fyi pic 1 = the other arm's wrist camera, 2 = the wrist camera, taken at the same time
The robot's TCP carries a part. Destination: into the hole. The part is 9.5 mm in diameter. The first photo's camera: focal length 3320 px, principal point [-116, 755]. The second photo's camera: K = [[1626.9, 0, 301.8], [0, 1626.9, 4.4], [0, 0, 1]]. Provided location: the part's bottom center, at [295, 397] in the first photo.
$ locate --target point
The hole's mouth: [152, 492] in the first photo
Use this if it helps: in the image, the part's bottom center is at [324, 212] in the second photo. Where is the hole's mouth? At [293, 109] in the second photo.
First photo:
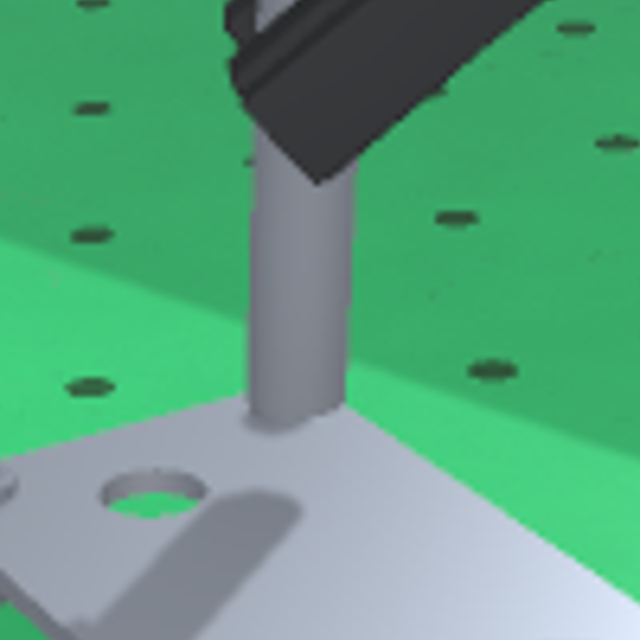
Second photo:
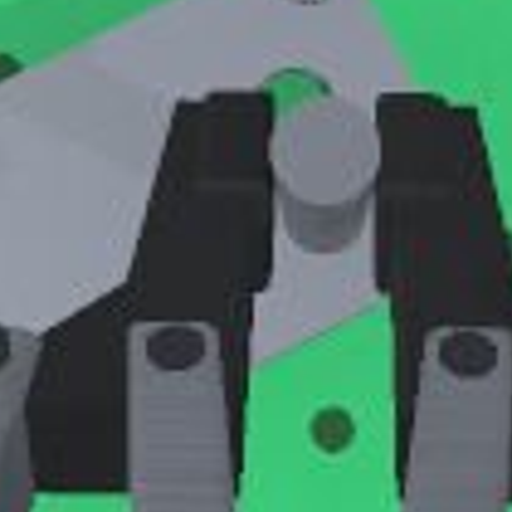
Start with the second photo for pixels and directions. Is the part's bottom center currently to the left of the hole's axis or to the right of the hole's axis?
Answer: right
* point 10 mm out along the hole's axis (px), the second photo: [289, 89]
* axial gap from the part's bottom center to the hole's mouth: 7.4 mm
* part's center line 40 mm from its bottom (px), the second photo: [325, 162]
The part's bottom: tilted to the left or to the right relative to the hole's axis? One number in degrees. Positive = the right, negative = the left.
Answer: -2
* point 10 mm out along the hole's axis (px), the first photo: [149, 397]
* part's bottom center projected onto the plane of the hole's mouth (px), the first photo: [296, 467]
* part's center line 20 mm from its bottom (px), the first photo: [303, 197]
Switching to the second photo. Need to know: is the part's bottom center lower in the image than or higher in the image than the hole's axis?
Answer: lower
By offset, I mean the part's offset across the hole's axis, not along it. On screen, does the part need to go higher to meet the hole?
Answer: Yes
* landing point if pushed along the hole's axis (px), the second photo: [325, 223]
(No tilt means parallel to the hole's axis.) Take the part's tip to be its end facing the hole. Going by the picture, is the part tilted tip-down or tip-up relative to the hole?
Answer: tip-up
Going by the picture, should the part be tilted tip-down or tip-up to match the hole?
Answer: tip-down
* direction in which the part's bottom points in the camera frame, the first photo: [0.02, 0.87, 0.49]
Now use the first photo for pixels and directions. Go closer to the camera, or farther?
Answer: Closer.
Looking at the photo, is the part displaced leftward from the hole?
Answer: No
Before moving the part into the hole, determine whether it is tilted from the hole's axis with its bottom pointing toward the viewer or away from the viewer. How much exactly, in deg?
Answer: toward, 2 degrees
